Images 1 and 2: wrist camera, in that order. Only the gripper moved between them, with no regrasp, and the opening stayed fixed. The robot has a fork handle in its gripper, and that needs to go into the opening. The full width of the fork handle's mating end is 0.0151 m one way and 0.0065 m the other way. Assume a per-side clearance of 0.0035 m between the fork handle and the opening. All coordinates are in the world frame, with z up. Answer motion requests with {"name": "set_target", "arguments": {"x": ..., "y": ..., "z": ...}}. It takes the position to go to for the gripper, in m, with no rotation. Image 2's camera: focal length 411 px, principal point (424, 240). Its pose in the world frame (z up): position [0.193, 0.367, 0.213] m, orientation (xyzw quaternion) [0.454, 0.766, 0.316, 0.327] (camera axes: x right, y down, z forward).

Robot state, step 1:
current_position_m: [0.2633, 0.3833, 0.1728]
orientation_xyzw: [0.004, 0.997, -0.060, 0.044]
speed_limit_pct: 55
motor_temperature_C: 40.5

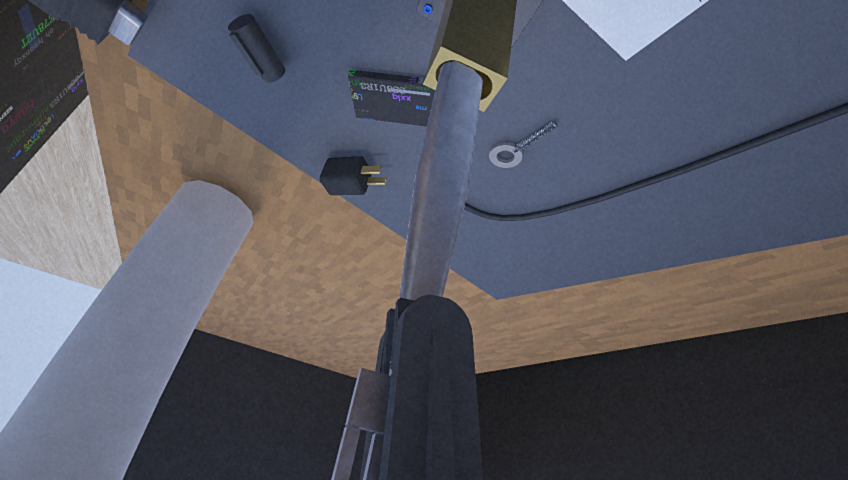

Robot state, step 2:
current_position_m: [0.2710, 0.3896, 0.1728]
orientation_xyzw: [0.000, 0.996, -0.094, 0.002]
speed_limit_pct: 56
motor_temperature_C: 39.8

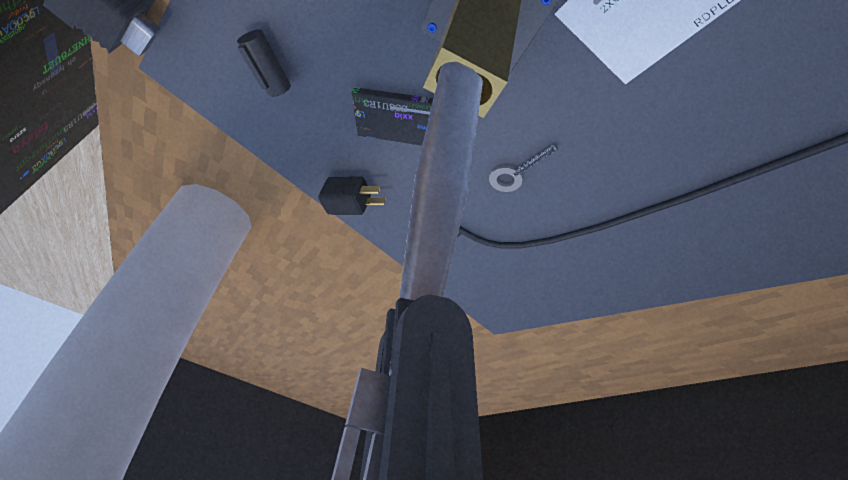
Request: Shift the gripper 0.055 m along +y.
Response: {"name": "set_target", "arguments": {"x": 0.2710, "y": 0.4446, "z": 0.1728}}

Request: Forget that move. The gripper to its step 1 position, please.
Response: {"name": "set_target", "arguments": {"x": 0.2633, "y": 0.3833, "z": 0.1728}}
